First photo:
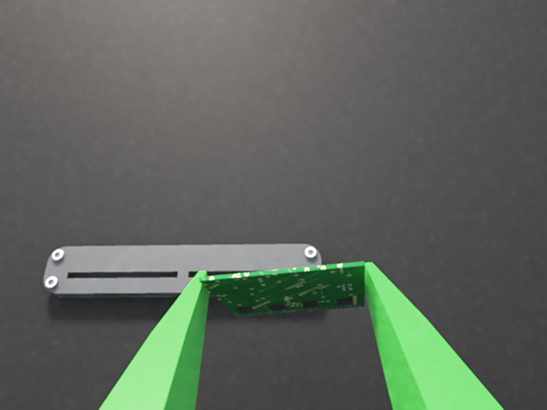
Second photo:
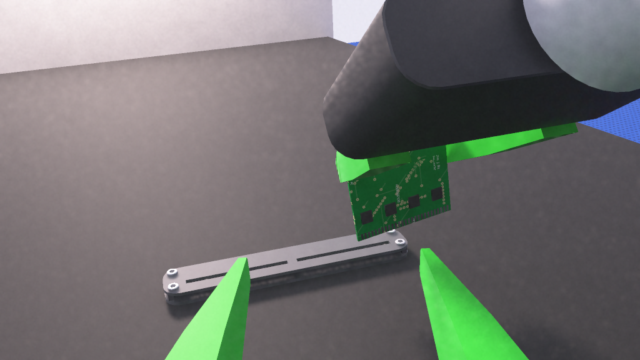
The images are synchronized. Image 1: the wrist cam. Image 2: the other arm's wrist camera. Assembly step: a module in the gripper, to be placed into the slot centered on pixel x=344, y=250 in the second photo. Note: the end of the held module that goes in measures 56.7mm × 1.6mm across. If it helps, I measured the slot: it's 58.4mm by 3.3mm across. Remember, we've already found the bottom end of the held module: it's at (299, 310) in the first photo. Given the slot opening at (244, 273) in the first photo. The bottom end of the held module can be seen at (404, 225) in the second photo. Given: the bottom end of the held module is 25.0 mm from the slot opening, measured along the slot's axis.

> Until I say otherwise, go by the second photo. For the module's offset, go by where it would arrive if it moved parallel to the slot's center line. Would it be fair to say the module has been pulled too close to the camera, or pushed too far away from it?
pulled
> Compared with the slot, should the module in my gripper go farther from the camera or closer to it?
It should go farther from the camera.
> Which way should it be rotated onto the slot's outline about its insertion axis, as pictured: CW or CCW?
CW
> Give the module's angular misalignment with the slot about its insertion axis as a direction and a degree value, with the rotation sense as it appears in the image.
anticlockwise 3 deg
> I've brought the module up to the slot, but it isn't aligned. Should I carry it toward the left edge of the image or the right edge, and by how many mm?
The left edge, 34.8 mm
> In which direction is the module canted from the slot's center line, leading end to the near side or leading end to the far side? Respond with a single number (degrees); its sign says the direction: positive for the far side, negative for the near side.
3
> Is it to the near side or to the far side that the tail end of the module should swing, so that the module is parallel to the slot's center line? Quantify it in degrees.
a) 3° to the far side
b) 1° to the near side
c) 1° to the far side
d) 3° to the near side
a
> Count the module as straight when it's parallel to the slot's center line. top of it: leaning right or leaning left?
left
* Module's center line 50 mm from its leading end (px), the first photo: (281, 275)
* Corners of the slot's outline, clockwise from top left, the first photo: (188, 271), (300, 270), (300, 276), (188, 277)
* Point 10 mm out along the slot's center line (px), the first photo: (242, 267)
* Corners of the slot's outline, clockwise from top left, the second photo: (296, 258), (388, 240), (390, 243), (297, 261)
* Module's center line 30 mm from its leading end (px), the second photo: (399, 176)
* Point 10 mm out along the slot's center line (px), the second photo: (343, 236)
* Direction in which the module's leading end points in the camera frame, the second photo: [0.17, 0.88, 0.44]
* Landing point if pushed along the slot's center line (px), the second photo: (404, 263)
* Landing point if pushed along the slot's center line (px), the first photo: (298, 323)
